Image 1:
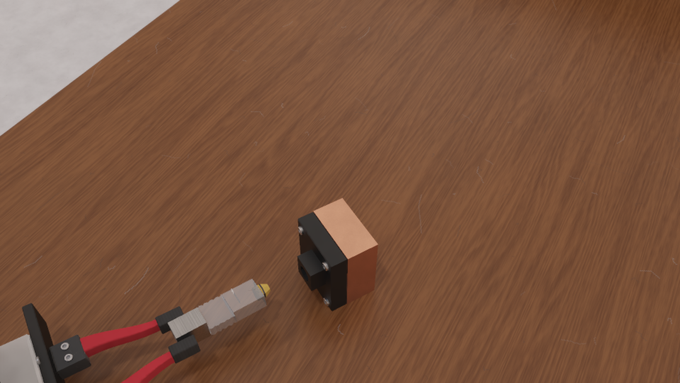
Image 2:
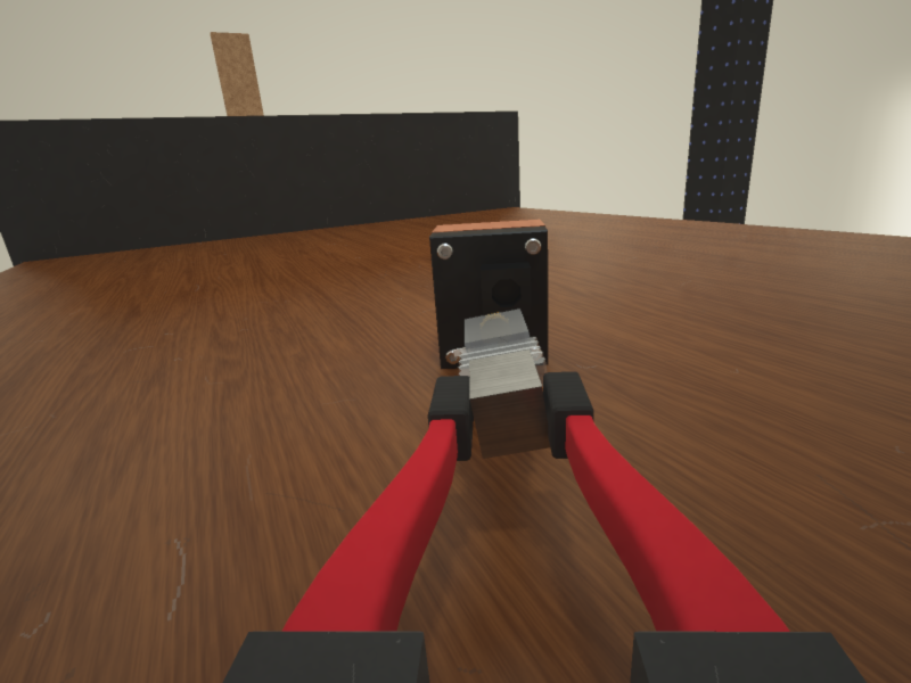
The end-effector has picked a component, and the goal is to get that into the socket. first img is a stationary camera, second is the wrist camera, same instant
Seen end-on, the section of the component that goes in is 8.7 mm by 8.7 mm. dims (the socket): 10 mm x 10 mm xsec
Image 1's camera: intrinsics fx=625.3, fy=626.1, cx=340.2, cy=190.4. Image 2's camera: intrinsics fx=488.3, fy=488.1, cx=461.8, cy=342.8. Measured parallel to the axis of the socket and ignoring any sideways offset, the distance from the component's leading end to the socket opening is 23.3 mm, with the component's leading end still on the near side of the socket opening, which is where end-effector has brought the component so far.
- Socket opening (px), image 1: (304, 273)
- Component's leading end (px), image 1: (268, 287)
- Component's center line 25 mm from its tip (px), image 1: (232, 306)
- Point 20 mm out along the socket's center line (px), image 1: (275, 287)
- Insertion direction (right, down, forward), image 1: [0.86, -0.38, 0.33]
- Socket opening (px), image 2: (506, 293)
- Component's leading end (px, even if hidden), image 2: (494, 323)
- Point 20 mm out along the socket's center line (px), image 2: (508, 309)
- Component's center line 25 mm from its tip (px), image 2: (499, 352)
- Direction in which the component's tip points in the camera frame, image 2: [0.01, -0.34, 0.94]
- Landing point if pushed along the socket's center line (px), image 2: (493, 303)
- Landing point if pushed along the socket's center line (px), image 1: (301, 271)
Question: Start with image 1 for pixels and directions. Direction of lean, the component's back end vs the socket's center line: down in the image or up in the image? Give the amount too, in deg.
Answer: Down, 2°
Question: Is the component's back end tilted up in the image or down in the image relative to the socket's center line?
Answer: Down
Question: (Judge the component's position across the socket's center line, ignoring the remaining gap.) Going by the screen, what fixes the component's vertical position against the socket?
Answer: Bring it lower
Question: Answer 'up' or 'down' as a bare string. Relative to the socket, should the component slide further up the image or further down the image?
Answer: down
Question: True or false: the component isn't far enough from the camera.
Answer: False
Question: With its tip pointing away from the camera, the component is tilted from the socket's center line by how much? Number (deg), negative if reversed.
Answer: +1
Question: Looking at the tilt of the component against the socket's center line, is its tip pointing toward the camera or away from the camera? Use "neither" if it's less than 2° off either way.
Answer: neither
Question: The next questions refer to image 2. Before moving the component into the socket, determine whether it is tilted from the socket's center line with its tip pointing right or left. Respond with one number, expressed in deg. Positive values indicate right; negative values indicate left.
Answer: -3
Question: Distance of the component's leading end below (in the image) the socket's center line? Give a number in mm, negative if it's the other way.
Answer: +4
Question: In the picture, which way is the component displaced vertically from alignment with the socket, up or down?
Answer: Down
